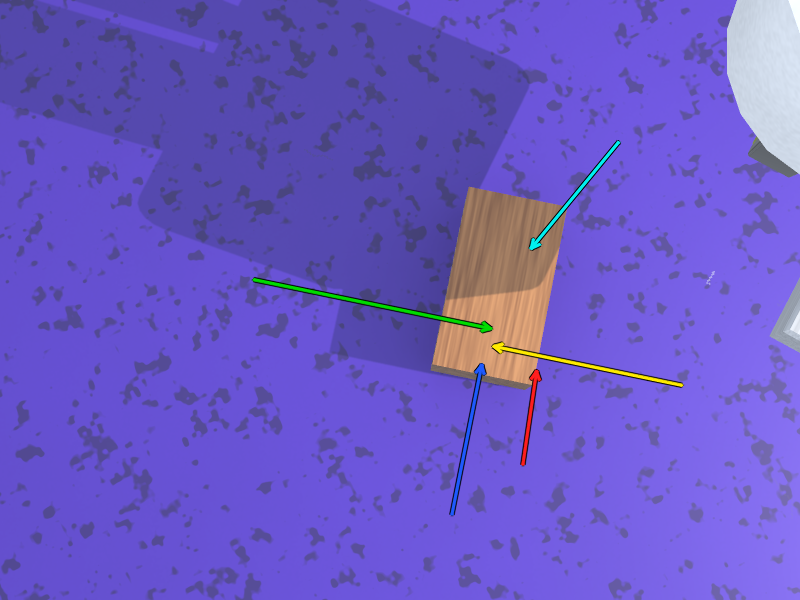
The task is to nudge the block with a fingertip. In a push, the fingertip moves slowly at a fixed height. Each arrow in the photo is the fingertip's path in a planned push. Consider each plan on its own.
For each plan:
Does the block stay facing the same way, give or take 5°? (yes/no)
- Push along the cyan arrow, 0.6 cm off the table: yes
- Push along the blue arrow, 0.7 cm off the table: yes
